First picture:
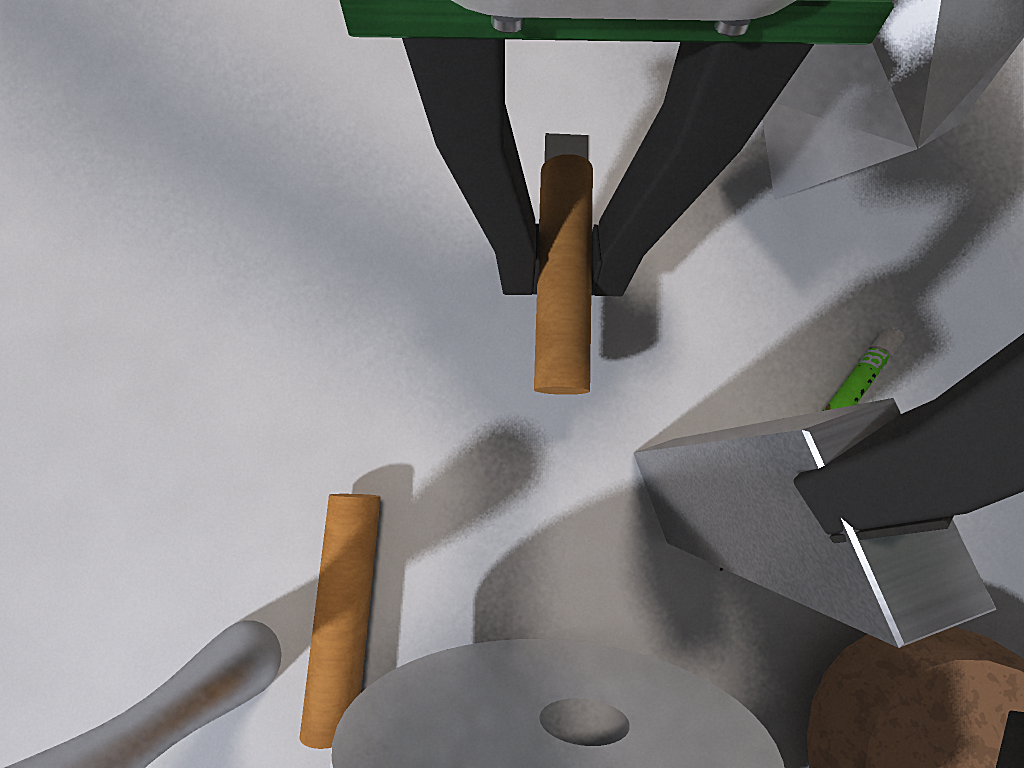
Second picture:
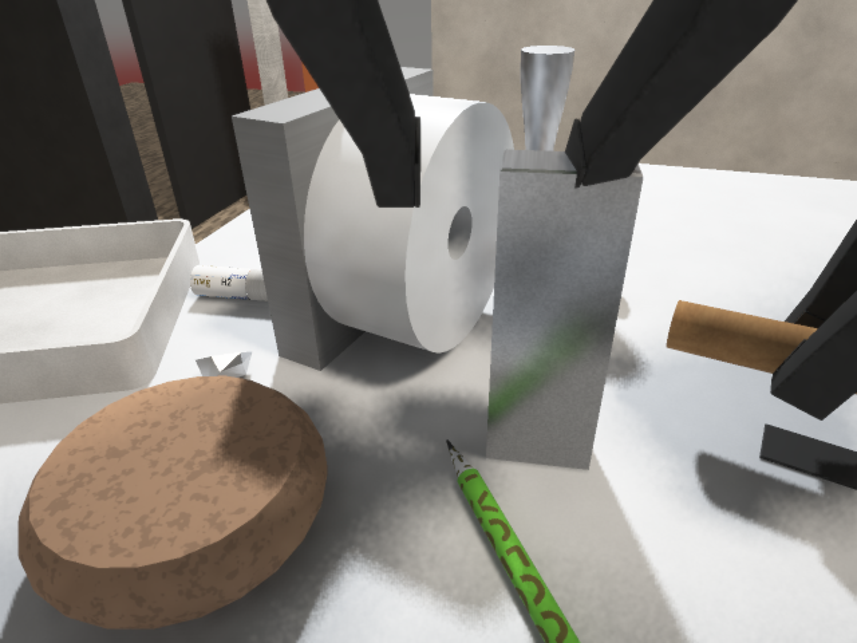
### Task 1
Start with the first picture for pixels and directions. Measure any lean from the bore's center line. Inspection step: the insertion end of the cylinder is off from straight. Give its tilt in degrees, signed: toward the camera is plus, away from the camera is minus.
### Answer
-2°
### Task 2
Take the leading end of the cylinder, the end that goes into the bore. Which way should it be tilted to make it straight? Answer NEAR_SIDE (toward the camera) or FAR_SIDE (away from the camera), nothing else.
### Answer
NEAR_SIDE
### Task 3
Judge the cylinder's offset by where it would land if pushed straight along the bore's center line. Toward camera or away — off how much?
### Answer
17 mm away from the camera.
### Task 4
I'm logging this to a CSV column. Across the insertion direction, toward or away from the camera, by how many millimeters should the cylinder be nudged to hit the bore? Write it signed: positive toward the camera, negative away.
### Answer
17
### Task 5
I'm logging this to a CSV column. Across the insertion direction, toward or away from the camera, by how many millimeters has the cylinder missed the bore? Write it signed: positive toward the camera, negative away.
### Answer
-17
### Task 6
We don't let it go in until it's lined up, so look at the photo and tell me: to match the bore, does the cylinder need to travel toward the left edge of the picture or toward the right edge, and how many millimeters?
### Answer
Toward the right edge, 5 mm
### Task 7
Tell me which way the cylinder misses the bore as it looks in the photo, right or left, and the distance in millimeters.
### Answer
Left, 5 millimeters
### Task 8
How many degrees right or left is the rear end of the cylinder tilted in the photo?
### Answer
2° right.
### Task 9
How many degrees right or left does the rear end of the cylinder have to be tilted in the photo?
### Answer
2° left.
